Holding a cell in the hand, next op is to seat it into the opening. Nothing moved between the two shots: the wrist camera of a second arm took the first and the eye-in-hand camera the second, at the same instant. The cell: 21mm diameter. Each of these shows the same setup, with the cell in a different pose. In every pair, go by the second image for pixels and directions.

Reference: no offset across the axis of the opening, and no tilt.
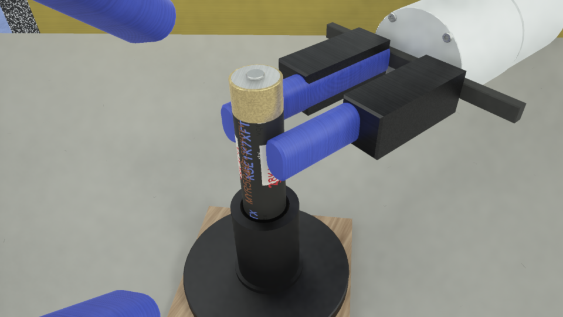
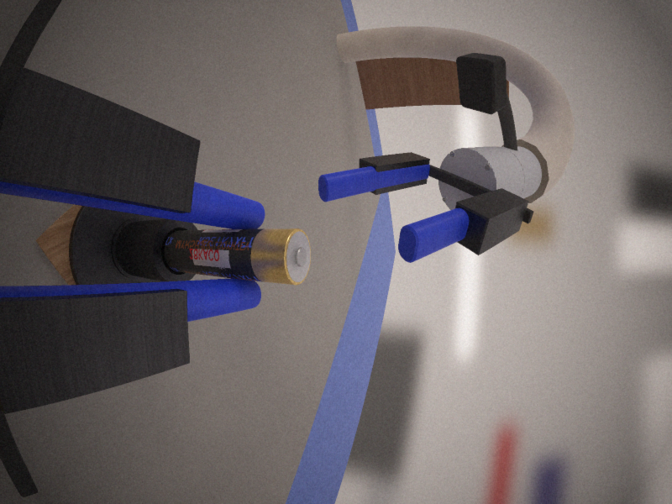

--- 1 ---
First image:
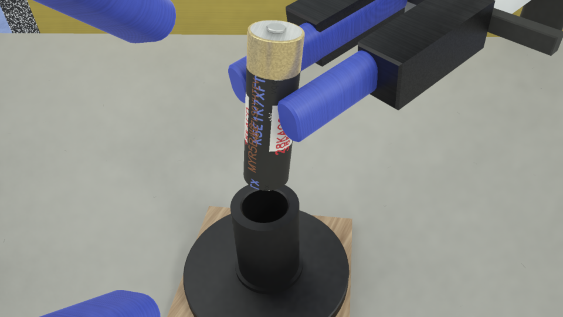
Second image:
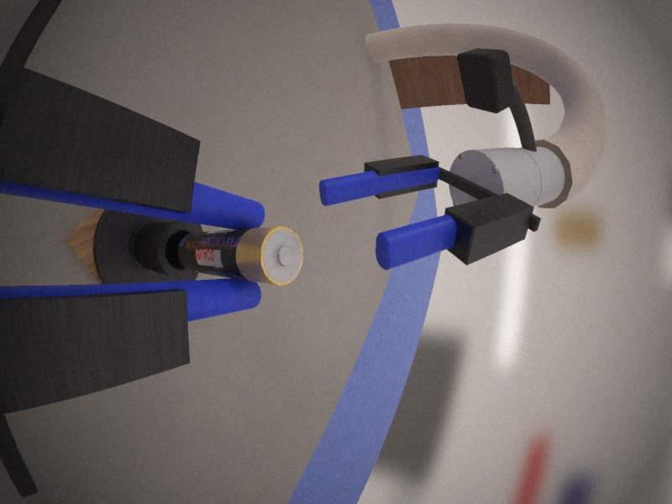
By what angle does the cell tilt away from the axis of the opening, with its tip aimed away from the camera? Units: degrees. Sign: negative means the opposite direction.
6
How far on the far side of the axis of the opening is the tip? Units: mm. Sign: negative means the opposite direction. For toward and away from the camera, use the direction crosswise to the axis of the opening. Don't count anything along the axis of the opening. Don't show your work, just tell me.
-2
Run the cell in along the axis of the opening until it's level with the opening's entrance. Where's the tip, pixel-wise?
(180, 250)
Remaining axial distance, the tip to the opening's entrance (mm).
18 mm

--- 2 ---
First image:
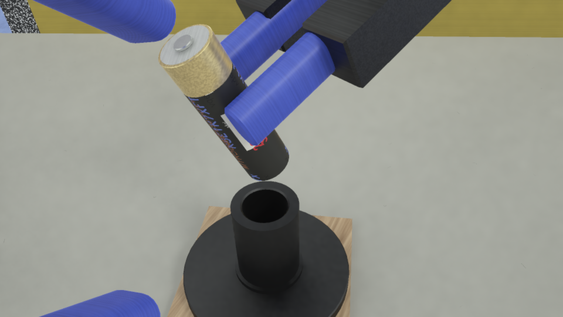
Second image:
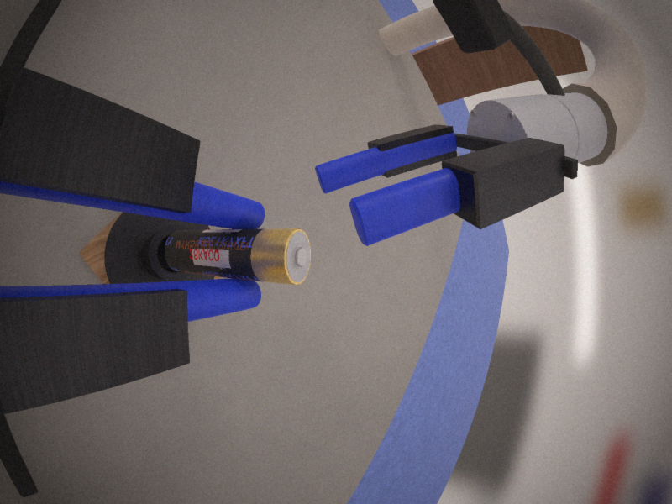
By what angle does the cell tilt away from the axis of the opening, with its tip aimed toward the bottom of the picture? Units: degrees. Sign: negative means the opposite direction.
-3
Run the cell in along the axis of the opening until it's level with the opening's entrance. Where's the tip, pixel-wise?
(170, 253)
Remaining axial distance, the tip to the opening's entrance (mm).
25 mm

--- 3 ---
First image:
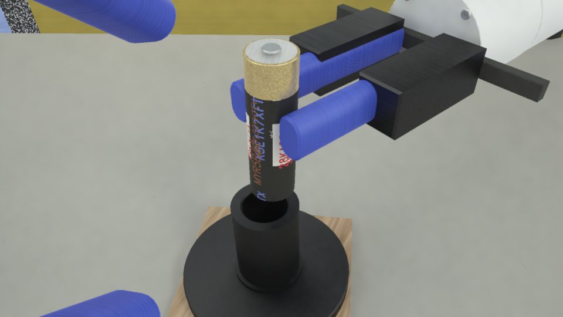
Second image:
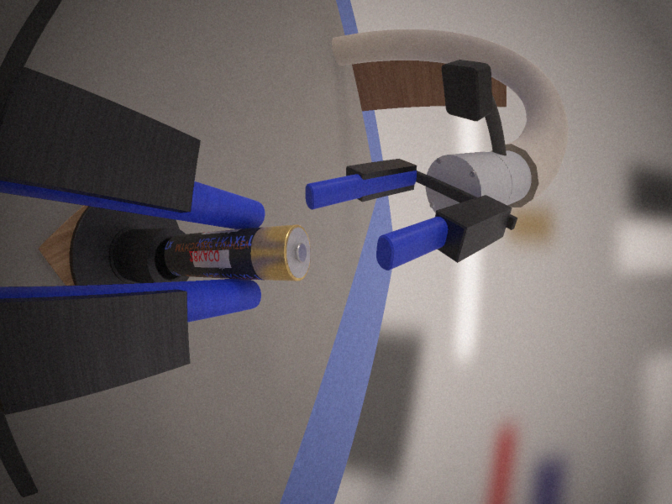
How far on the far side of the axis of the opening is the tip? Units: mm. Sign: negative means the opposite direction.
-4
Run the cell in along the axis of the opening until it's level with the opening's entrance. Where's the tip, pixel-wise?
(167, 254)
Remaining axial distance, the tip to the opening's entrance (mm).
12 mm

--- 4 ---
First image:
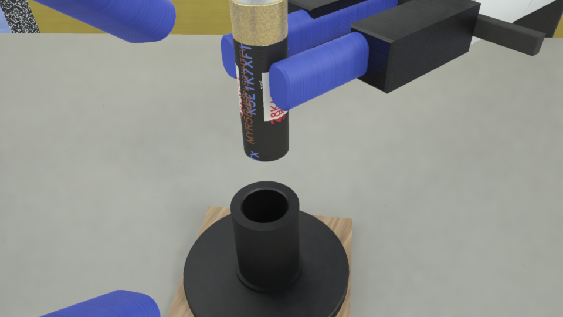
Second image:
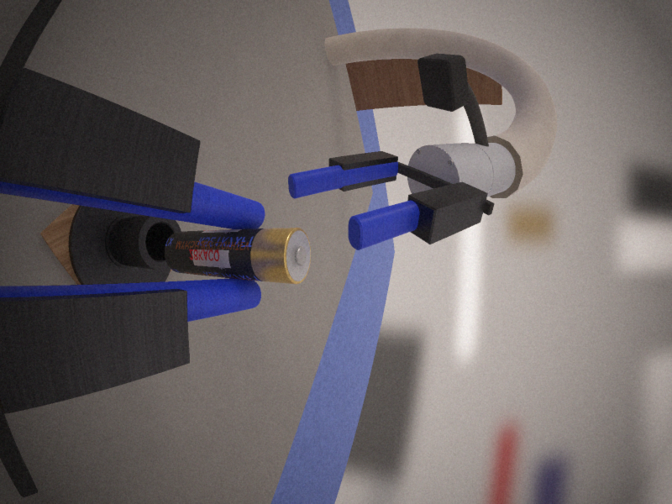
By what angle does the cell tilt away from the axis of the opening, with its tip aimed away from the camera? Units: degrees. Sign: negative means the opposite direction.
0
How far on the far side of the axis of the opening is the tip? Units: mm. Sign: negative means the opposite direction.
-7
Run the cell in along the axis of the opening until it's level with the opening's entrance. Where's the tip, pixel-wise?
(152, 250)
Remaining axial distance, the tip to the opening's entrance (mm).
28 mm
